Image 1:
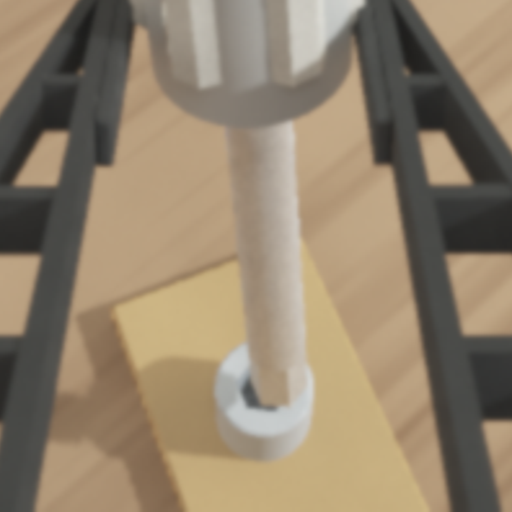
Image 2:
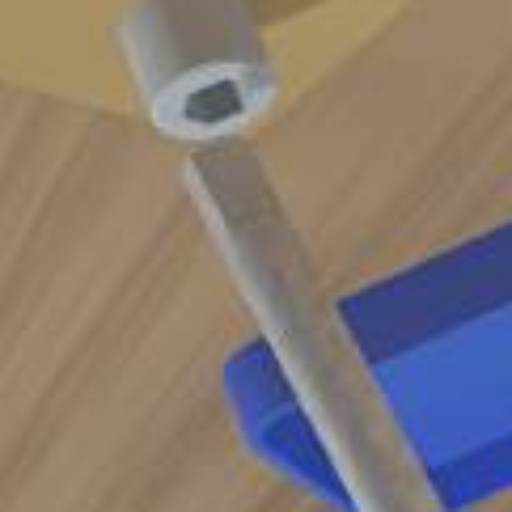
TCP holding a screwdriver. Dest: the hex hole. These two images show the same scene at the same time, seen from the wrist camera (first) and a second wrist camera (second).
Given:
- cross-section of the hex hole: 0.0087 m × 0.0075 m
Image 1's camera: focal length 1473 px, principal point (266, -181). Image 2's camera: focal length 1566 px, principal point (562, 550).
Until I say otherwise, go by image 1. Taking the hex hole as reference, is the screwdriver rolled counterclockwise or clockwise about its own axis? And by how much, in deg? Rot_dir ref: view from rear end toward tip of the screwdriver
Clockwise, 1°

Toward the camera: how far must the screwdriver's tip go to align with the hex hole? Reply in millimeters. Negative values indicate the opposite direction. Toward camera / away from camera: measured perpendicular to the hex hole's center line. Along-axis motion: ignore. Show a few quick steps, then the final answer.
Image 1: tip at (279, 385), hex hole at (264, 385)
Image 2: tip at (211, 152), hex hole at (217, 102)
Let g be the gap along the axis, d the offset away from image 1's camera, and s the offset to the right in image 1
s ≈ 2.2 mm
In image 1 it looks 0.1 mm out along the axis: 0.37 g + 0.93 d - 0.01 s = 0.1
In image 2 it looks 4.7 mm out along the axis: 0.86 g + 0.51 d + 0.09 s = 4.7
Solving: g = 6.7 mm, d = -2.6 mm
Answer: -2.6

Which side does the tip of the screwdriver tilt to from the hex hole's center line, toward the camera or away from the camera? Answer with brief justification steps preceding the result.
Tip at (279, 385)
50 mm back along its center line: (261, 159)
If it were straight, that would be at (288, 222)
The difference has a component of 65.1 px away from the camera
At about 7.34 px/mm, that's 65.1 / 7.34 = 8.9 mm
Its rear end leans asin(8.9 / 50) = 10° that way, so its tip points toward the camera
Answer: Toward

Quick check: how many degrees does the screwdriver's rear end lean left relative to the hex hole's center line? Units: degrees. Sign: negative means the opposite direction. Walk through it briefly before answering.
Tip at (279, 385)
50 mm back along its center line: (261, 159)
If it were straight, that would be at (288, 222)
The difference has a component of 30.0 px left
At about 8.15 px/mm, that's 30.0 / 8.15 = 3.7 mm
Its rear end leans asin(3.7 / 50) = 4° that way, so its tip points right
Answer: 4
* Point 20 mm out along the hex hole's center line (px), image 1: (266, 329)
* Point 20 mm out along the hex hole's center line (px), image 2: (279, 255)
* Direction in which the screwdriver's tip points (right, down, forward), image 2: [-0.47, -0.88, 0.04]
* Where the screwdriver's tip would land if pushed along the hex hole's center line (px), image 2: (190, 101)
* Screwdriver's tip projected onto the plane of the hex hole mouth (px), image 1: (278, 403)

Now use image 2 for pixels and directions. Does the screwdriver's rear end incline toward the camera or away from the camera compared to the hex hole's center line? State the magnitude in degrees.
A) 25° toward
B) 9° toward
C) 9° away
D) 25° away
C

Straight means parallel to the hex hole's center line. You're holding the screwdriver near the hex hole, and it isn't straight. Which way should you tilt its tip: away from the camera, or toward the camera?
away

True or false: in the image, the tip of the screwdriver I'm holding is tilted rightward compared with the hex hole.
False

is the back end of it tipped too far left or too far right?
right

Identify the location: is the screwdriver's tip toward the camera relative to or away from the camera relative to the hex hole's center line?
Toward

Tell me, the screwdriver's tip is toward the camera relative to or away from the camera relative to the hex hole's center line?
Toward
